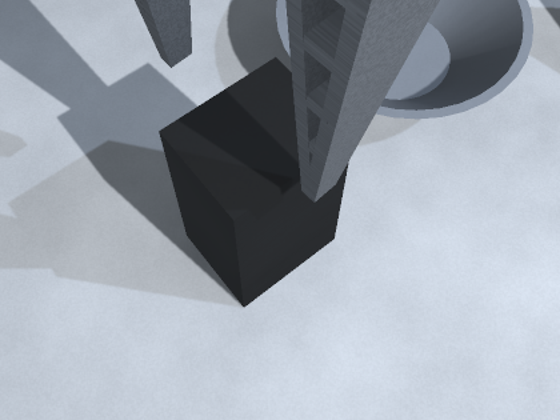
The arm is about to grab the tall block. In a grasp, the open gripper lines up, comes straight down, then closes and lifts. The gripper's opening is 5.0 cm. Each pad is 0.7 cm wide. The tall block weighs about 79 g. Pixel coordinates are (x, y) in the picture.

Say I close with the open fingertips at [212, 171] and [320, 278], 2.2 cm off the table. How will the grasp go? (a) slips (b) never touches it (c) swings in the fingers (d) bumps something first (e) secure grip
e
